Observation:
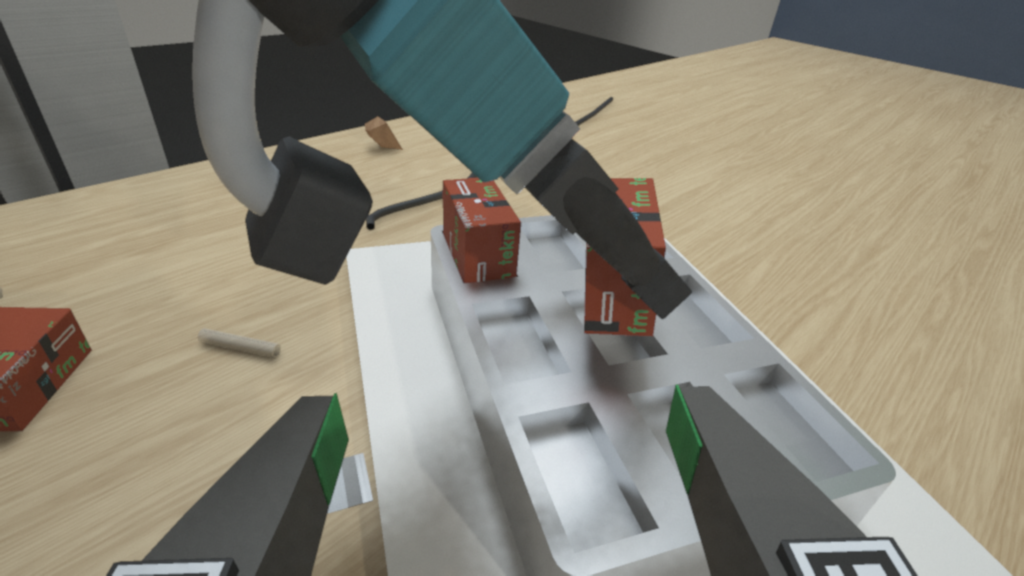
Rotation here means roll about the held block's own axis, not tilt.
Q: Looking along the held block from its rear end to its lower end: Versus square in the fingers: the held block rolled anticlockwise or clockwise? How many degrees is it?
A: Clockwise, 29.6°
